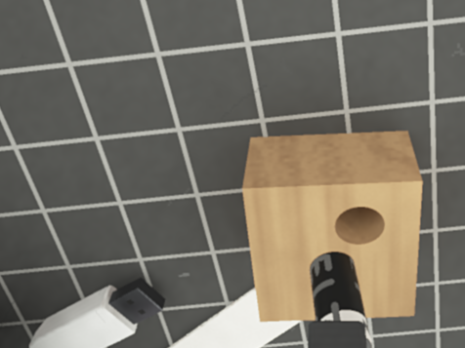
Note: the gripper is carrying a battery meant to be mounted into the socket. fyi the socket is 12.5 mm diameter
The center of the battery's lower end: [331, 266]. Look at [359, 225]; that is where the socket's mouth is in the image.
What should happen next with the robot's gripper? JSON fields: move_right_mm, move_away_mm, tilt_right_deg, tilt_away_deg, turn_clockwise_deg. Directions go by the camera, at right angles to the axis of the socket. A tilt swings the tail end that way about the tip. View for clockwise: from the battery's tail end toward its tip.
{"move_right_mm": 7.5, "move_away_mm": -0.3, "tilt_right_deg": -5, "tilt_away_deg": -2, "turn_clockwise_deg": 0}
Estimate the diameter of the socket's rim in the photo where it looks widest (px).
50 px
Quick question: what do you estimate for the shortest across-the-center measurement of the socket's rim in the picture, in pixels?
38 px
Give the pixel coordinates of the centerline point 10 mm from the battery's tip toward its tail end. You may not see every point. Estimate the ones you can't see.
[338, 303]
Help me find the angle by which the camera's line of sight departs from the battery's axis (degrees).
49.6 degrees
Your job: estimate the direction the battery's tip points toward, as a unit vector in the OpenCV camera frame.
[-0.11, -0.48, 0.87]
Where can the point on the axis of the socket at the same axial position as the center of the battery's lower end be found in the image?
[364, 263]
